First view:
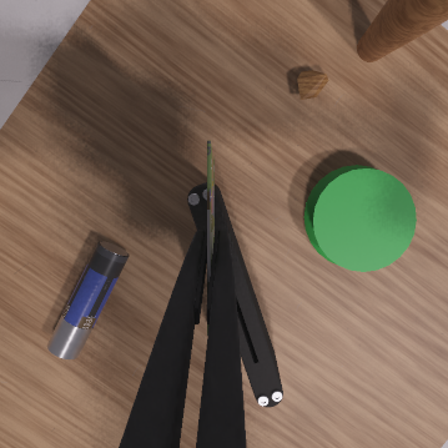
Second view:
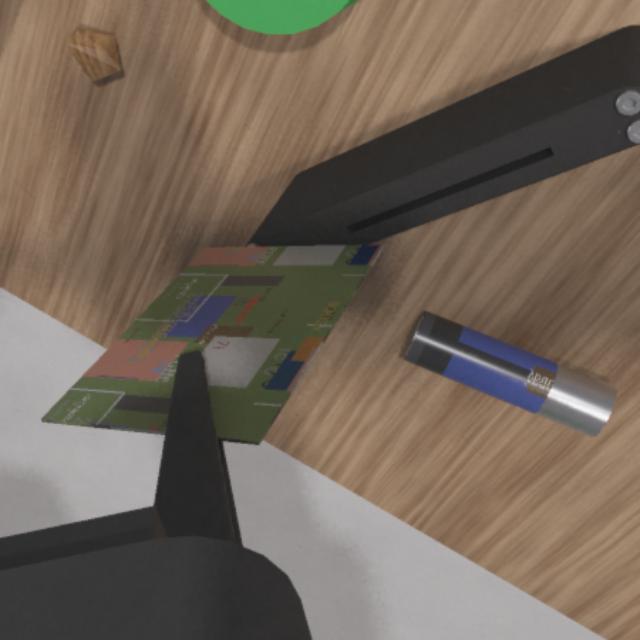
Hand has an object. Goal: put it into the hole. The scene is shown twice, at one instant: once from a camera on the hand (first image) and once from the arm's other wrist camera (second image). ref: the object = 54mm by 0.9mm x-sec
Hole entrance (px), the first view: (238, 310)
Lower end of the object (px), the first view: (213, 221)
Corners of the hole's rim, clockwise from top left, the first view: (217, 256), (222, 255), (258, 362), (254, 363)
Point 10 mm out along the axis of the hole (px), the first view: (238, 316)
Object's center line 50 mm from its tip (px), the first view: (211, 229)
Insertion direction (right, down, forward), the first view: [-0.03, -0.10, 0.99]
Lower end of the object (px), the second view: (290, 247)
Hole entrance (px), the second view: (442, 193)
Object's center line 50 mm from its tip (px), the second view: (214, 341)
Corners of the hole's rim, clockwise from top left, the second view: (346, 226), (550, 147), (553, 155), (350, 233)
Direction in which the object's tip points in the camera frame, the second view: [0.44, -0.54, 0.72]
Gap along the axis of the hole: 3.3 mm
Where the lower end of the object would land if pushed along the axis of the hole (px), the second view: (293, 241)
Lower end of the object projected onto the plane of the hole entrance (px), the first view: (214, 221)
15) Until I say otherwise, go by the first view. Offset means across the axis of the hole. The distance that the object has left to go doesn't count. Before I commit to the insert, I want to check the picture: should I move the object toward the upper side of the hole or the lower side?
Move it toward the lower side in the picture.
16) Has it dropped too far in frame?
No
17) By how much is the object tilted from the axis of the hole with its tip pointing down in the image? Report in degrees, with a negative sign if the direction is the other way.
3
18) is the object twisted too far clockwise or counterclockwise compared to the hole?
clockwise
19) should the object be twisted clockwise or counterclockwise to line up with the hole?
counterclockwise
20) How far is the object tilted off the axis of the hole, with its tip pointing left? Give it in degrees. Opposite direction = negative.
2
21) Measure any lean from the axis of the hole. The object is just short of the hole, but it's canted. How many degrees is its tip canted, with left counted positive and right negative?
+2°
